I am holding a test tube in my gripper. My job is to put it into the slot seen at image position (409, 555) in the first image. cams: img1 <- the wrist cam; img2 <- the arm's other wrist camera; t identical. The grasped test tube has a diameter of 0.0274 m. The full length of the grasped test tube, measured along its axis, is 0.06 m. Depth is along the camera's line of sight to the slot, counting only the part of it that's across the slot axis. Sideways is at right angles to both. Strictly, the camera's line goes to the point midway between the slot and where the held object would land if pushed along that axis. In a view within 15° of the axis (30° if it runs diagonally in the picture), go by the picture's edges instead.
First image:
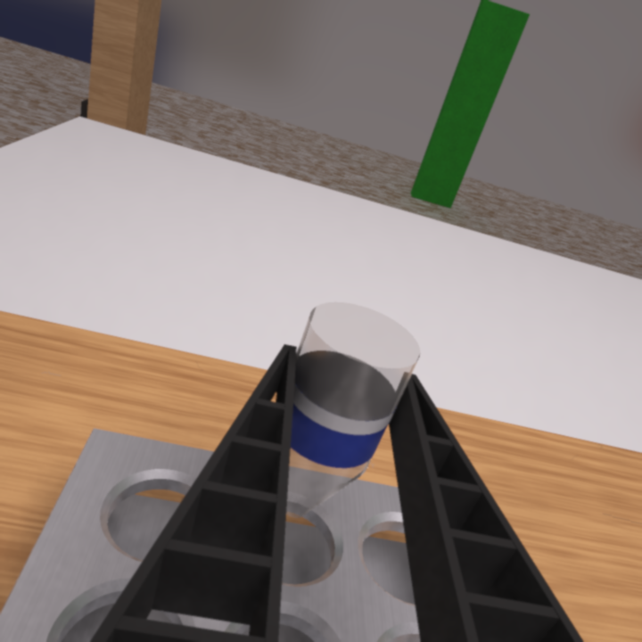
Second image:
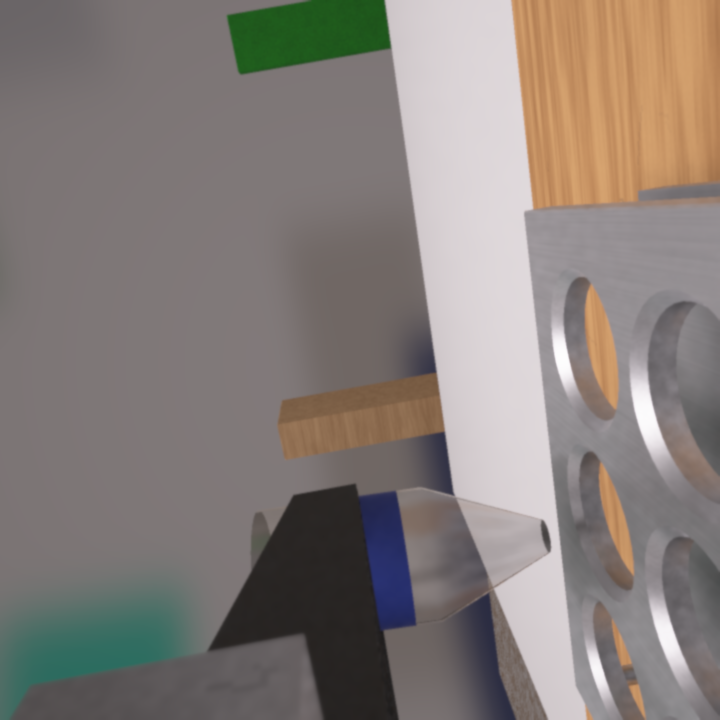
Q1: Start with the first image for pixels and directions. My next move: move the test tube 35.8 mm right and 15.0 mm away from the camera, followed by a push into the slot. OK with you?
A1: Yes. It's already straight, so go ahead.
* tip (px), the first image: [294, 508]
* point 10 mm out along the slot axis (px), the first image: [421, 534]
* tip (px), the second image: [545, 536]
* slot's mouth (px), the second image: [580, 350]
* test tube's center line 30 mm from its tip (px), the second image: [405, 556]
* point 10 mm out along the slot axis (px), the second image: [531, 359]
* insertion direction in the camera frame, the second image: [0.98, -0.18, 0.01]
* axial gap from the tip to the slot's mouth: 11.1 mm
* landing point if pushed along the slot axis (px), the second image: [597, 526]
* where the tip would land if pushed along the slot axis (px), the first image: [284, 533]

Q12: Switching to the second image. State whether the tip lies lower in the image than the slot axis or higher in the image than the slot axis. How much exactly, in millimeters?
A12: lower, 35.4 mm

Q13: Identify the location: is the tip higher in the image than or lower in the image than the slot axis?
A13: lower

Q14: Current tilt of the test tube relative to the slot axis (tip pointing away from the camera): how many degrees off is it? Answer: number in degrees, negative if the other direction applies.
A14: -0.1
